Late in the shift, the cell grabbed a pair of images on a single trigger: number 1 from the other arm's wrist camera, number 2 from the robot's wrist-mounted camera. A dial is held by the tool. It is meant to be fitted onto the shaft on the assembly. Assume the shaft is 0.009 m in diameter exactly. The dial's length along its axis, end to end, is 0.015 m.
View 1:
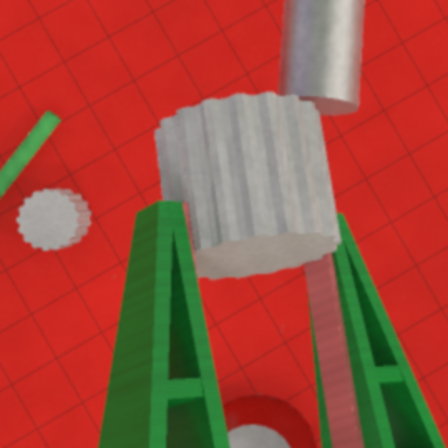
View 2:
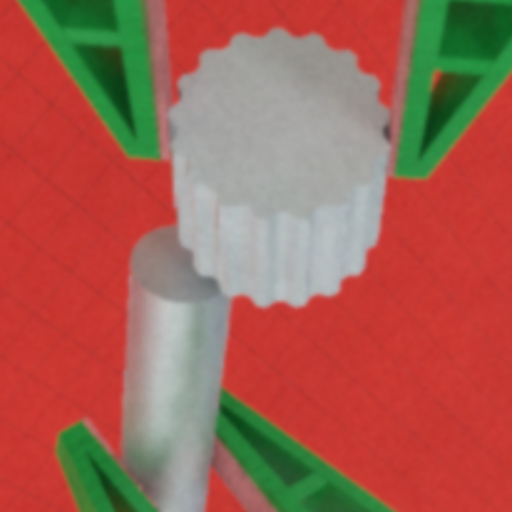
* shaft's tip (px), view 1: (317, 106)
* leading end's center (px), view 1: (237, 124)
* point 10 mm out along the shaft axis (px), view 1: (311, 196)
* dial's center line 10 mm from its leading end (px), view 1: (251, 213)
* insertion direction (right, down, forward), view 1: [0.05, -0.98, 0.20]
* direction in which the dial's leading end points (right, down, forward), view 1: [-0.18, -0.93, 0.31]
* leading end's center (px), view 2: (278, 216)
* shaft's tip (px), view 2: (183, 263)
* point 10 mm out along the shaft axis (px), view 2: (191, 181)
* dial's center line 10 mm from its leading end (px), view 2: (279, 154)
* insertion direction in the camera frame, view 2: [-0.16, 0.56, 0.81]
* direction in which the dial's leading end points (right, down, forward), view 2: [-0.08, 0.35, 0.93]
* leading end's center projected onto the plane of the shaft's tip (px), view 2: (274, 240)
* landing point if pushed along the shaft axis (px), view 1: (240, 96)
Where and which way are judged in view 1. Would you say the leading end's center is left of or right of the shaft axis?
left
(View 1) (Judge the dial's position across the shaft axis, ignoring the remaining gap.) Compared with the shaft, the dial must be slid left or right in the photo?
Right
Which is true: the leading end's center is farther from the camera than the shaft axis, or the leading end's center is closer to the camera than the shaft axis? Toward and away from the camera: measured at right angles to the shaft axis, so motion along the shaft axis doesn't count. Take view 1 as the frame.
closer
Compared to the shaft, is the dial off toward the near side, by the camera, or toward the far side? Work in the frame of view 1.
Toward the near side, 1.7 mm.
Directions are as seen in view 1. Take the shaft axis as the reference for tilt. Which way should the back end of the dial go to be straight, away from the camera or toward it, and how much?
Away from the camera, 8 degrees.
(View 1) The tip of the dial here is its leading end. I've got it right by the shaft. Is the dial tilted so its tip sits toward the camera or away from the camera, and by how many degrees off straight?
Tip away from the camera, 8°
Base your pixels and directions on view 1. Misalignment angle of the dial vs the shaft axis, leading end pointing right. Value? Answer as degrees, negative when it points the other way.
-12
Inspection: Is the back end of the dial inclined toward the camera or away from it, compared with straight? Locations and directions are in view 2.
The back end is inclined 14° toward the camera.
